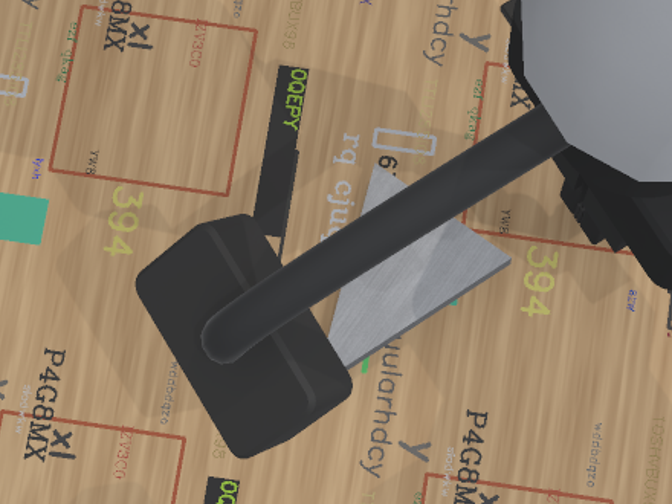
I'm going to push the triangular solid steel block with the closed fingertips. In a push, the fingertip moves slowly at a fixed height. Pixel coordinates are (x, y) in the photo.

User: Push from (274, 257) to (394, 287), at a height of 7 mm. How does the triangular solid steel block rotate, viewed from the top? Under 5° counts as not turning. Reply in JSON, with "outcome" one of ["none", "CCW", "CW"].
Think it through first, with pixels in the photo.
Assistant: In the photo, it goes mostly right.
The center of mass is at (401, 271).
The push's line passes below the center of mass.
Pushing right, below the center of mass, turns it counterclockwise.
Answer: {"outcome": "CCW"}
